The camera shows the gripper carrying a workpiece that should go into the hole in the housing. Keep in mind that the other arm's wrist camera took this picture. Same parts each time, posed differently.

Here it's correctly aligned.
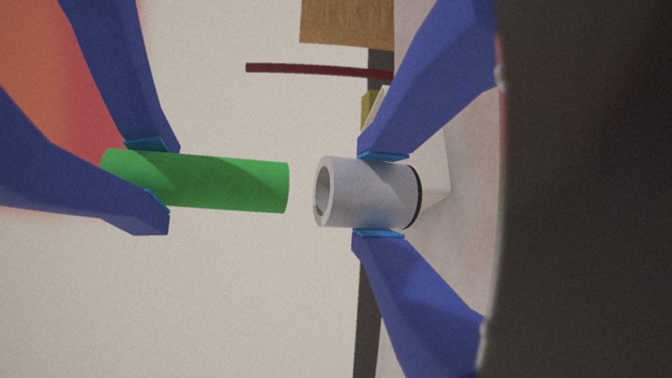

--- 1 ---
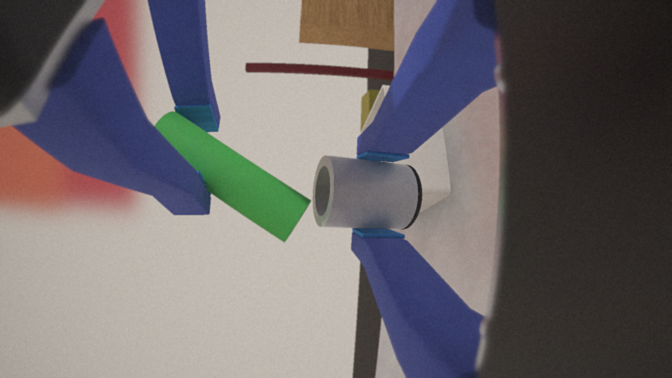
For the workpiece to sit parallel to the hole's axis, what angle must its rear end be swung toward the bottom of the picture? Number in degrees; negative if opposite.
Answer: +29

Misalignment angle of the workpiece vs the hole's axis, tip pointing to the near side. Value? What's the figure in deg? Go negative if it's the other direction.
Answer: +16

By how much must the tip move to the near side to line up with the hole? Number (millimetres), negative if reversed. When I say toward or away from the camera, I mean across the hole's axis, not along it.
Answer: +0.8
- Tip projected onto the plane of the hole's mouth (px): [319, 222]
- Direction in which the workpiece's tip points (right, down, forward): [0.84, 0.54, 0.02]

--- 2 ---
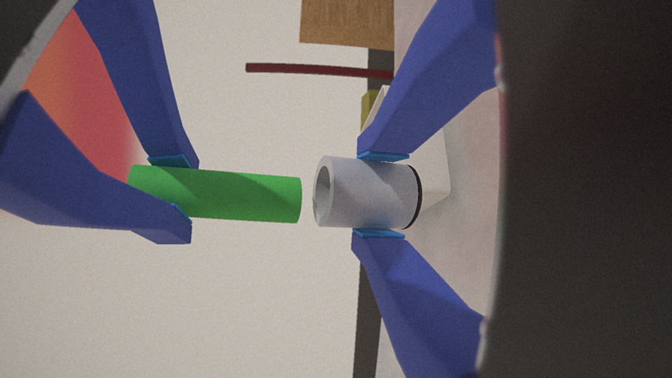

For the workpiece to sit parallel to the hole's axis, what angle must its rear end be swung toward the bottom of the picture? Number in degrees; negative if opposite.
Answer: 0

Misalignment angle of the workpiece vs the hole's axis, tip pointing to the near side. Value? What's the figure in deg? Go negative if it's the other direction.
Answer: 0

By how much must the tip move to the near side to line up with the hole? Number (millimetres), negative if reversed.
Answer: +11.9
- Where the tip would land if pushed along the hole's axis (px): [313, 201]
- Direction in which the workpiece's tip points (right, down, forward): [0.94, 0.07, 0.33]

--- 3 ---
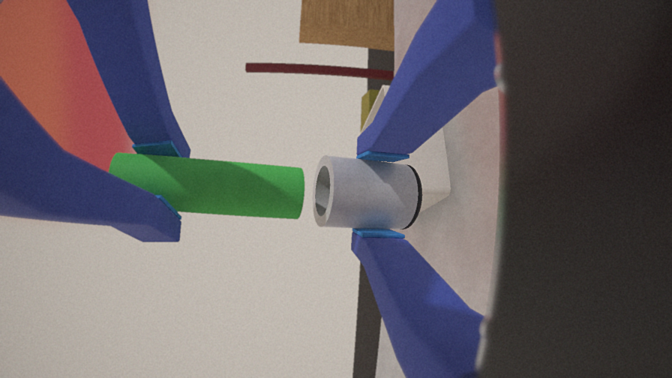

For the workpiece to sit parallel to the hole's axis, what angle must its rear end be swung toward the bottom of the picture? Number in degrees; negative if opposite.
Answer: 0

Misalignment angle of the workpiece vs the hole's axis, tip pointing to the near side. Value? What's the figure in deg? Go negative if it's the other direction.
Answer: 0

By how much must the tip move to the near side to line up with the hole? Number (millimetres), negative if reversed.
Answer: -3.0
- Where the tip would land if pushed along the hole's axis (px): [323, 195]
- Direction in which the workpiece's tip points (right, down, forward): [0.94, 0.07, 0.33]

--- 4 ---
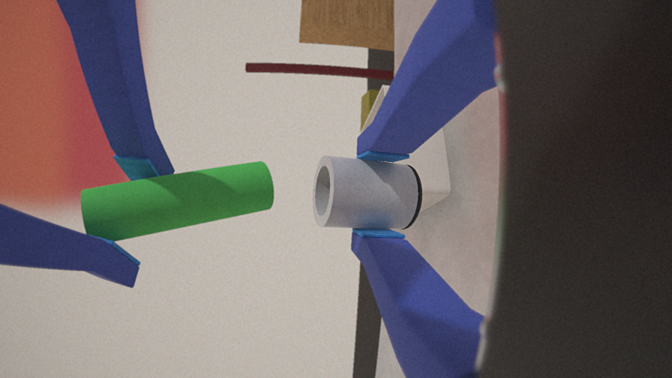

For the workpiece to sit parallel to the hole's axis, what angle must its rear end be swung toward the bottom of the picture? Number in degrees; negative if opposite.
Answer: -13

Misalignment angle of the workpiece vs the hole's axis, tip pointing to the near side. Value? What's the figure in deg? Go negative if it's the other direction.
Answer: -16

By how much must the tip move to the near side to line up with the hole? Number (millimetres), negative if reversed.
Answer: +6.9
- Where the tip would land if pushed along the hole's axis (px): [317, 189]
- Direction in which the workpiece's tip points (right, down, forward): [0.81, -0.16, 0.56]
